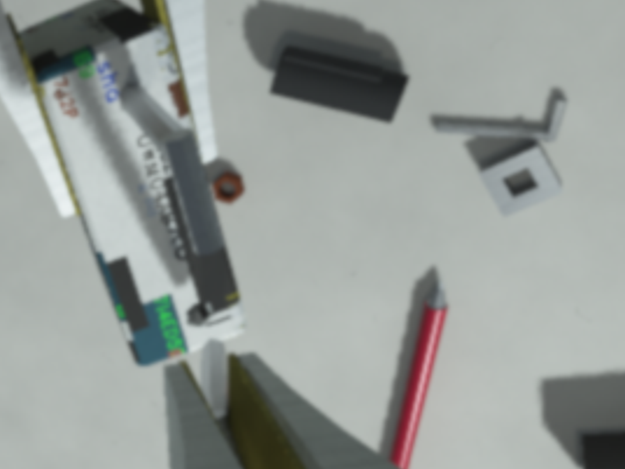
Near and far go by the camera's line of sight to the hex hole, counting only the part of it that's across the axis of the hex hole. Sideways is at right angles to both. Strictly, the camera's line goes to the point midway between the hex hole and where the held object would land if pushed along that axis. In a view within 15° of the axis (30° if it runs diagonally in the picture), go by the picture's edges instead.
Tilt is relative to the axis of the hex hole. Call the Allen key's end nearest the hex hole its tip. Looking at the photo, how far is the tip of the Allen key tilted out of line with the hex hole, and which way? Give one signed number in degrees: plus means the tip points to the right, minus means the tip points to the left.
7°
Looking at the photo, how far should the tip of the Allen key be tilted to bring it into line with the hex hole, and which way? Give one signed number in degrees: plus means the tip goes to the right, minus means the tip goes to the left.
-7°
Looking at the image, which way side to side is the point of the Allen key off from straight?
Right
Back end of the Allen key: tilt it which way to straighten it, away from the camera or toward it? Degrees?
Away from the camera, 16°
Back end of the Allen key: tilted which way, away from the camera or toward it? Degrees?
Toward the camera, 16°
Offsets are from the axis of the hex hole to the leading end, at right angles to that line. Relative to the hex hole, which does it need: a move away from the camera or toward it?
toward
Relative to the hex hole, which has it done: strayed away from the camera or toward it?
away
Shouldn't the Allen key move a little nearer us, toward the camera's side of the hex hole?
Yes
